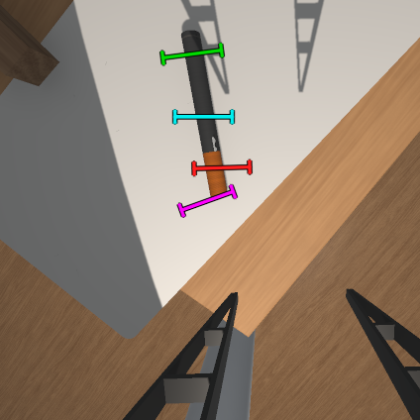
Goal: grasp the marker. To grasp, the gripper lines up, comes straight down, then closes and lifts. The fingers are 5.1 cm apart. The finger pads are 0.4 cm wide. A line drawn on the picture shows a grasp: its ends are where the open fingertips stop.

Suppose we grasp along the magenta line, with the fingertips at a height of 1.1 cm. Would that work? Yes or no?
No
